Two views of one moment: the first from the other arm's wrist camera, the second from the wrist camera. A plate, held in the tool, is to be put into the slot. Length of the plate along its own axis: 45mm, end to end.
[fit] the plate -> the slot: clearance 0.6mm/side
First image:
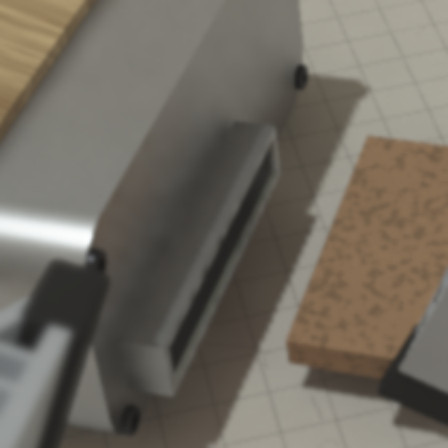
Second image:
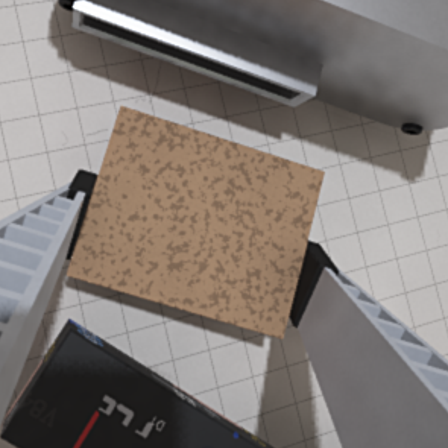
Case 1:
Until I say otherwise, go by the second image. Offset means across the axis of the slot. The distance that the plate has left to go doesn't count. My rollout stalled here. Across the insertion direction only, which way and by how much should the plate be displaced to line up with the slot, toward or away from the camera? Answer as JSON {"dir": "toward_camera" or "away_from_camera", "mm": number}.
{"dir": "toward_camera", "mm": 10}
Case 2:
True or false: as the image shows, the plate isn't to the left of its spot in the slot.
True
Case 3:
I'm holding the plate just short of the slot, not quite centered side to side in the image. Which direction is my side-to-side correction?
Leftward.
